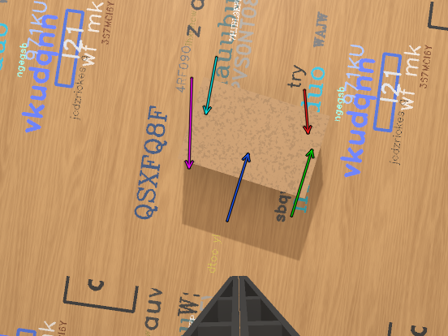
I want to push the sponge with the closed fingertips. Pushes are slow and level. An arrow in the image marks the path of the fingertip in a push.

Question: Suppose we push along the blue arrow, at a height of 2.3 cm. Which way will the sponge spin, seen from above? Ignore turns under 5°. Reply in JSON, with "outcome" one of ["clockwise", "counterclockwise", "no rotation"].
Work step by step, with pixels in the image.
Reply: The push goes from (227, 221) to (248, 154).
In the image, it goes mostly up.
The center of mass is at (252, 138).
The push's line passes through the center of mass.
Pushing up, through the center of mass, slides it with almost no turn.
Answer: {"outcome": "no rotation"}
